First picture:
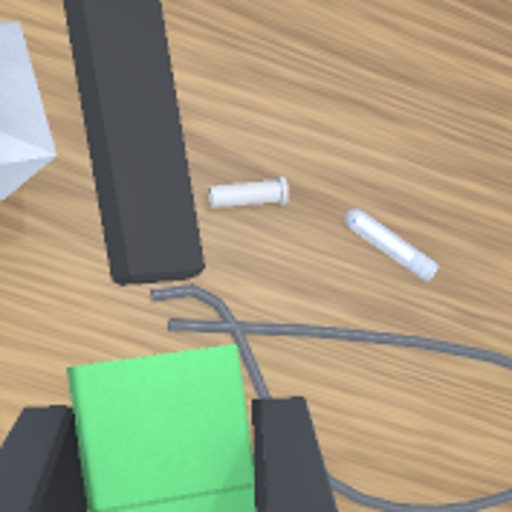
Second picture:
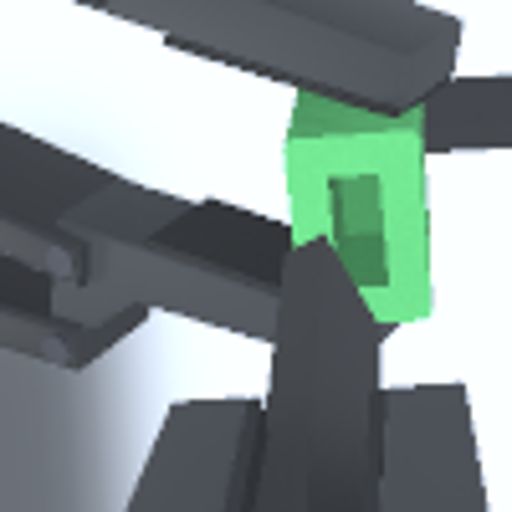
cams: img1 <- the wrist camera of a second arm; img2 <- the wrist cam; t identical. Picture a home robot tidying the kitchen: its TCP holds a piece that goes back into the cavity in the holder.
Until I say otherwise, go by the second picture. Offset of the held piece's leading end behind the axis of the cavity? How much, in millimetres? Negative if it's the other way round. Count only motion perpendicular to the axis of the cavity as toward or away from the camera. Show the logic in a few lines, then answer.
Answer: The second picture: tip at (333, 288), cavity at (358, 232)
The first picture: tip at (160, 281), cavity at (149, 355)
Let g be the gap along the axis, d the offset away from the second picture's camera, and s the offset to the right in the second picture
s ≈ -2.4 mm
In the second picture it looks 7.1 mm out along the axis: 0.34 g + 0.94 d + 0.02 s = 7.1
In the first picture it looks 11.3 mm out along the axis: 1.0 g = 11.3
Solving: g = 11.3 mm, d = 3.5 mm
Final answer: 3.5
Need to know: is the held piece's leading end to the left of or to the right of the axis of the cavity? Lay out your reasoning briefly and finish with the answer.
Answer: Tip at (333, 288), cavity at (358, 232)
Gap along the axis ≈ 11.3 mm
Pushed straight in, it lands at (337, 256)
Its miss has a component of 18.7 px to the left
Scale that way ≈ 7.72 px/mm
Offset = 18.7 / 7.72 = 2.4 mm
Final answer: left
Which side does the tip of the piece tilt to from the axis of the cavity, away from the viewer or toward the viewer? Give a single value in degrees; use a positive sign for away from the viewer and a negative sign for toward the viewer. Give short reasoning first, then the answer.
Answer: Tip at (333, 288)
50 mm back along its center line: (325, 467)
If it were straight, that would be at (309, 478)
The difference has a component of 12.4 px toward the viewer
At about 9.05 px/mm, that's 12.4 / 9.05 = 1.4 mm
Its rear end leans asin(1.4 / 50) = 2° that way, so its tip points away from the viewer
Final answer: 2
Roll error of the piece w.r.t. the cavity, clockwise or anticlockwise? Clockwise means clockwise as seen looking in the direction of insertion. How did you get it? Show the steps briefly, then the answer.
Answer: Across its tip, its midline runs from (320, 295) to (346, 281)
Matched to the cavity, that would run from (318, 289) to (347, 287)
So it's rolled about 24° anticlockwise
Final answer: anticlockwise
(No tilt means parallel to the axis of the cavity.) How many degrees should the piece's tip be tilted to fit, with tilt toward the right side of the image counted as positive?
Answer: 2°
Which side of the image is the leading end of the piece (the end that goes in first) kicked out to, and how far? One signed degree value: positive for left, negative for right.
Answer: 2°
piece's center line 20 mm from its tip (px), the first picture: (138, 152)
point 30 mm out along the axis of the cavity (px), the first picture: (121, 165)
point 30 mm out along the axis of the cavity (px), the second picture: (350, 322)
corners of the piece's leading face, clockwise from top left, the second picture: (295, 254), (321, 240), (370, 321), (344, 334)
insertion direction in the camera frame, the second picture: [0.03, -0.48, 0.87]
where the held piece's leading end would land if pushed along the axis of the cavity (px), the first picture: (170, 352)
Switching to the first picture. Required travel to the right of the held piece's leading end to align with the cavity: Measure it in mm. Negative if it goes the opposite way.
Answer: -3.4
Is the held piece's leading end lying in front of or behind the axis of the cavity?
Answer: in front
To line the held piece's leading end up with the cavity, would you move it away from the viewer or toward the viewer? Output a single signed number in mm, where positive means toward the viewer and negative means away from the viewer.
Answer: -2.6
